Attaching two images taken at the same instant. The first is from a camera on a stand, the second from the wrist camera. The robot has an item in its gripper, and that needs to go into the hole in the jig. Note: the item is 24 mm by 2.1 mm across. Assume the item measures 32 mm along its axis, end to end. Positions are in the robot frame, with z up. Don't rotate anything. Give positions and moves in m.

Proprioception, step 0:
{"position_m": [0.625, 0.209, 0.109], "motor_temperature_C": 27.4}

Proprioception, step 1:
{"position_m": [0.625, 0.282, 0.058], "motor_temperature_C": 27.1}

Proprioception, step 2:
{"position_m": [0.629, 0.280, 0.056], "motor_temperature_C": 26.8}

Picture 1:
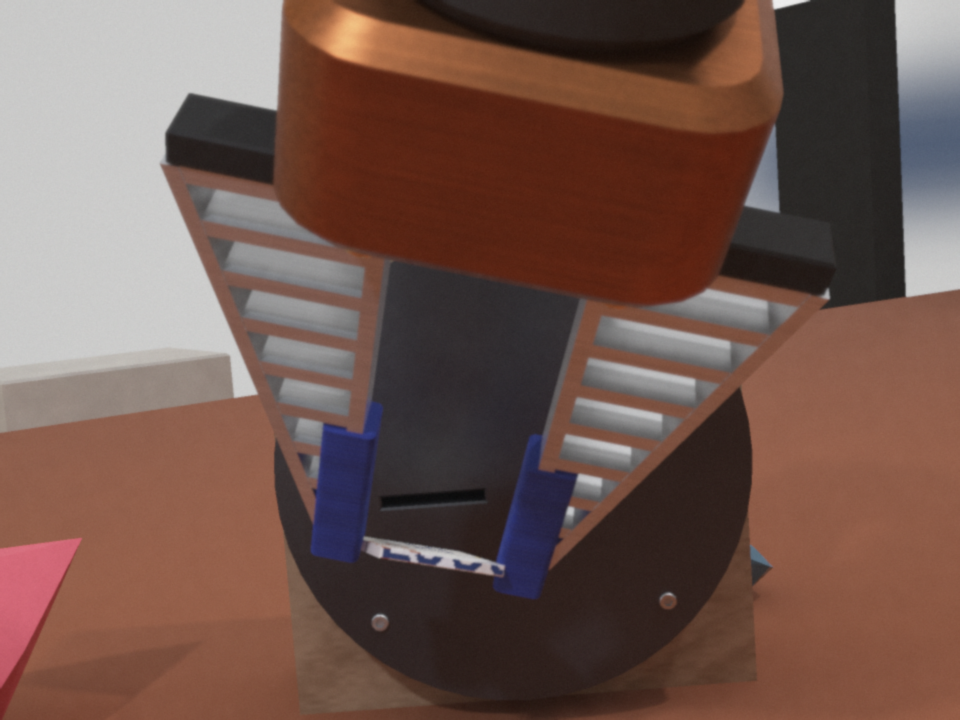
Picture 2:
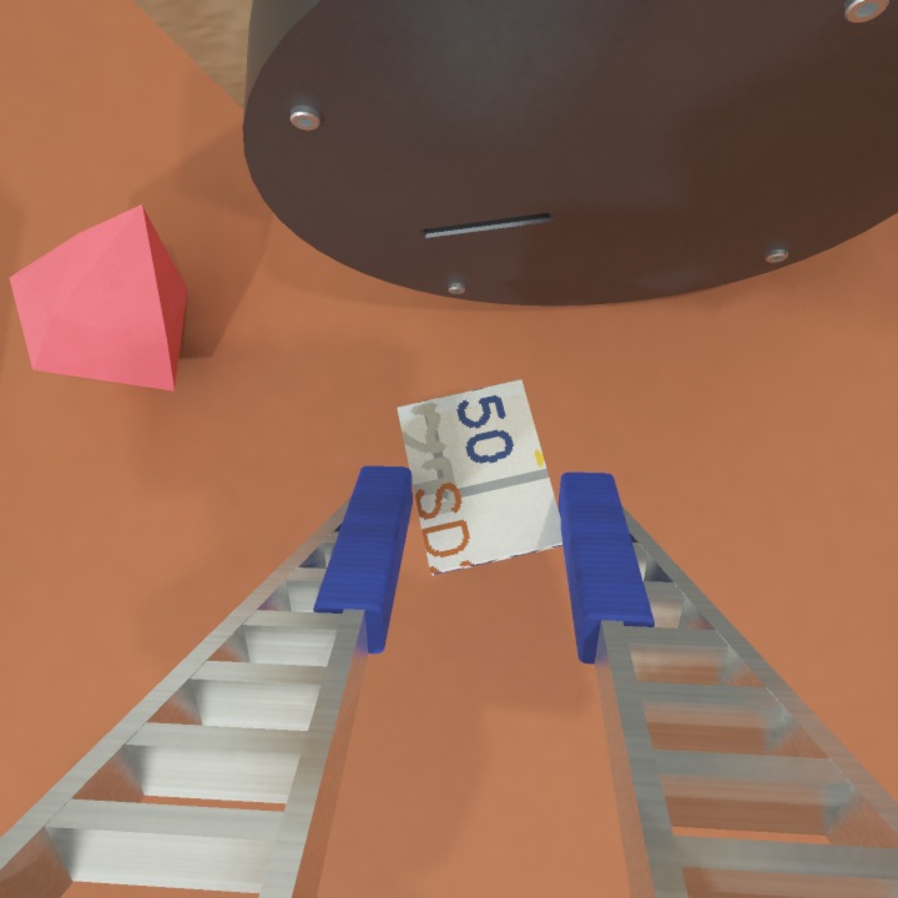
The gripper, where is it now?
[0.629, 0.280, 0.056]
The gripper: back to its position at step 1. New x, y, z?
[0.625, 0.282, 0.058]
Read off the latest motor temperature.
26.8 C
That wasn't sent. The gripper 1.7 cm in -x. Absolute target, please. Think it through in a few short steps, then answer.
Now at [0.629, 0.280, 0.056]
Move by [-0.017, 0.000, 0.000]
x: 0.629 - 0.017 = 0.612
y: 0.280 + 0.000 = 0.280
z: 0.056 + 0.000 = 0.056
Answer: [0.612, 0.280, 0.056]
